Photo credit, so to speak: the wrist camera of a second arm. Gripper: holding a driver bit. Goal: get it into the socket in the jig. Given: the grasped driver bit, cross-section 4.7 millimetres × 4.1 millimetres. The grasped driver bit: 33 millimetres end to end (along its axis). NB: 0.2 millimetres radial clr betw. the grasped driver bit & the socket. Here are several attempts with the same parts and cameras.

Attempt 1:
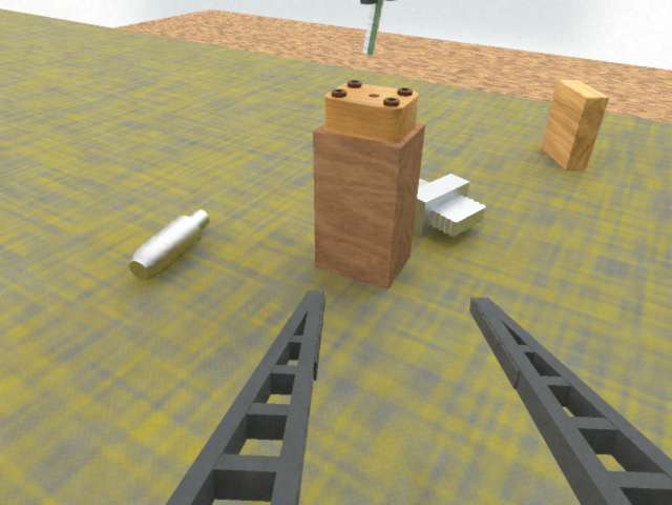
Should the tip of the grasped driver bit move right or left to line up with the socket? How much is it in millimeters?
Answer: Right, 3.3 mm

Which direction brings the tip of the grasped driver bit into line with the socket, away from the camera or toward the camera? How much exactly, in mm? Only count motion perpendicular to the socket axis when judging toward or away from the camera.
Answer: Away, 2.1 mm

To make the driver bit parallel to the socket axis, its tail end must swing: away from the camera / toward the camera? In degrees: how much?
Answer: Toward, 4°
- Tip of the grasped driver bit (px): [368, 54]
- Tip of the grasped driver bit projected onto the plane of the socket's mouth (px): [366, 97]

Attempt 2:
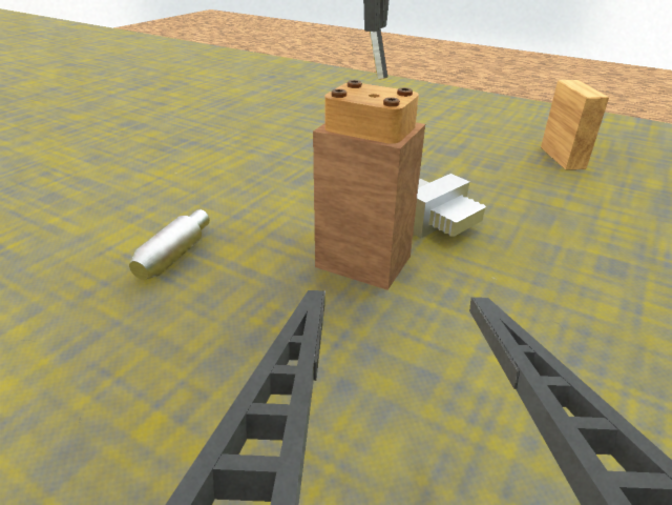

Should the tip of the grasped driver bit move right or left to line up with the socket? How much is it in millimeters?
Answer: Left, 3.0 mm

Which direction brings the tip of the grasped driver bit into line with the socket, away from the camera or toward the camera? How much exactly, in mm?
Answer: Away, 1.0 mm

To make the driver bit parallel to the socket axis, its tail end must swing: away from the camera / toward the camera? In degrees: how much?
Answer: Toward, 6°
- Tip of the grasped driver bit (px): [382, 78]
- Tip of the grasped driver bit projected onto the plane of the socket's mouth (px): [381, 96]

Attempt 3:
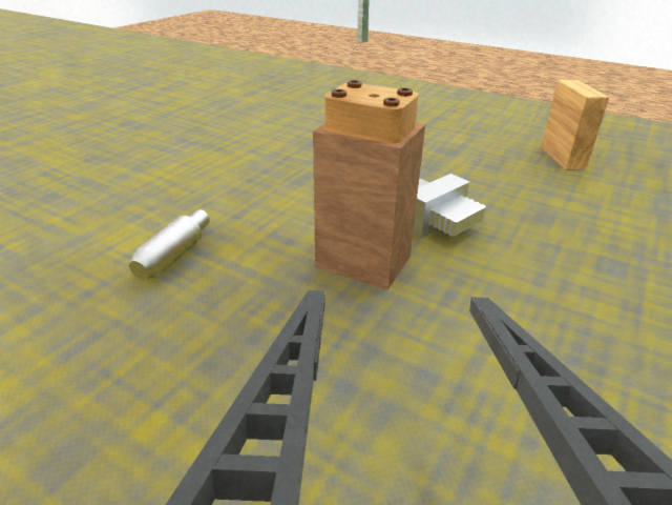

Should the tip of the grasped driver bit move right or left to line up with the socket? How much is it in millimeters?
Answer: Right, 5.6 mm

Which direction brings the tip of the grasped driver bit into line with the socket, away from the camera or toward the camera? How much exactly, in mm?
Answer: Toward, 1.4 mm

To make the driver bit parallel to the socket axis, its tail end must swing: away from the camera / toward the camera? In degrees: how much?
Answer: 0°
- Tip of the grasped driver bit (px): [362, 41]
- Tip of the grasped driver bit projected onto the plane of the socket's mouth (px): [360, 94]

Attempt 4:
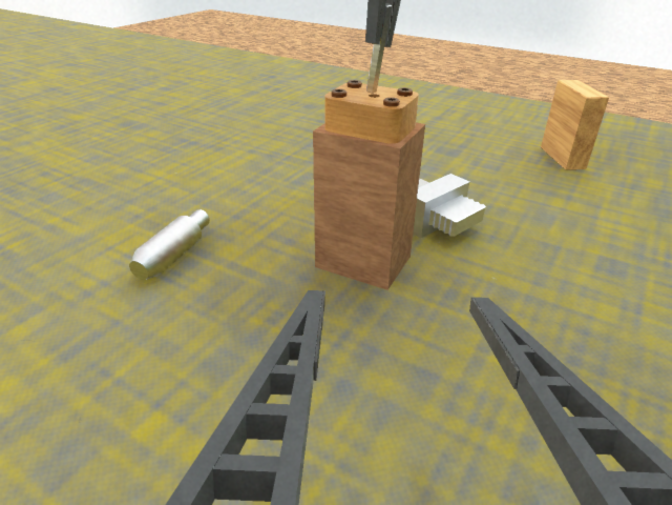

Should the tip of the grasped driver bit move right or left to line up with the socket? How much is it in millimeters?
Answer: Right, 1.3 mm

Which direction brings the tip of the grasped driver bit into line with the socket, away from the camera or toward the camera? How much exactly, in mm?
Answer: Toward, 2.5 mm

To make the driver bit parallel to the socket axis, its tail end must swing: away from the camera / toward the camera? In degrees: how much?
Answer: Away, 4°
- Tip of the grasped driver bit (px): [371, 91]
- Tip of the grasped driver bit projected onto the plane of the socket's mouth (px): [371, 93]

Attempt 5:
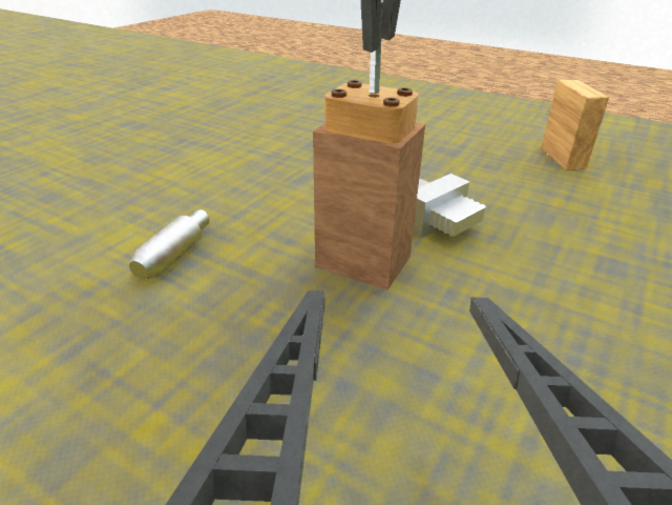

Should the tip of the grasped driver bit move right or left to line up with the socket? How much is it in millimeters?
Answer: 0.0 mm

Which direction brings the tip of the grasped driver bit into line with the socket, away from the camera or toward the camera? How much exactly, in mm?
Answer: 0.0 mm

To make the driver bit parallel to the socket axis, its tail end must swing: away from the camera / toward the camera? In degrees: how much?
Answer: Toward, 14°
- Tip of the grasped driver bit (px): [374, 93]
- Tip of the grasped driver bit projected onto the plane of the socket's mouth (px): [374, 95]
